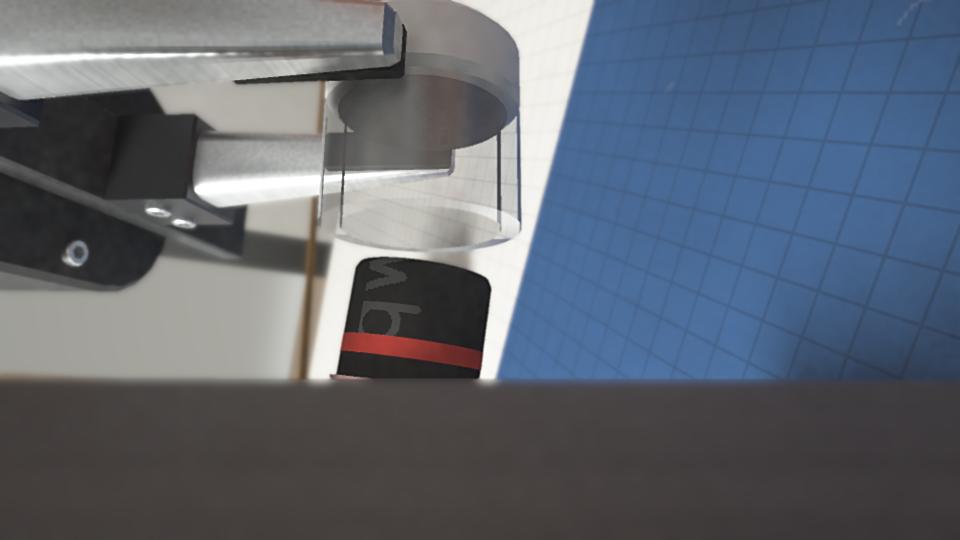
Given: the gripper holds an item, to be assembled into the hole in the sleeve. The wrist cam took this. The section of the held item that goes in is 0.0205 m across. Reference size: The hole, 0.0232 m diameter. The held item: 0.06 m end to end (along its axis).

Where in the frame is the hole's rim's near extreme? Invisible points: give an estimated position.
(421, 205)
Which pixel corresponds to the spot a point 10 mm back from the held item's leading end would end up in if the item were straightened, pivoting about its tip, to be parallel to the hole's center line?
(423, 340)
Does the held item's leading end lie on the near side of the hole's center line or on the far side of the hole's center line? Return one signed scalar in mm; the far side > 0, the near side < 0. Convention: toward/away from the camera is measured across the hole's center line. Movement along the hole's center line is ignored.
3.9
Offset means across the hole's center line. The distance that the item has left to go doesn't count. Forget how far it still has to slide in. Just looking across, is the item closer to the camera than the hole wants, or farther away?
farther away
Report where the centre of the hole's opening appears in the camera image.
(421, 229)
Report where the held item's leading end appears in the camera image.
(425, 273)
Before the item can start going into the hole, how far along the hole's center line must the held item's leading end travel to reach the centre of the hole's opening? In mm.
5.6 mm
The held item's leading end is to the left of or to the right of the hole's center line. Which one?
Right
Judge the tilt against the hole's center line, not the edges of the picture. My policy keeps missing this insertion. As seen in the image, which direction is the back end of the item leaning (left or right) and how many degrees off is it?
Left, 7.5 degrees
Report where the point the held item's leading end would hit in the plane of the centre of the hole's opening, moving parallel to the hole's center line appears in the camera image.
(425, 236)
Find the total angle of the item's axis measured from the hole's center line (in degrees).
7.5°
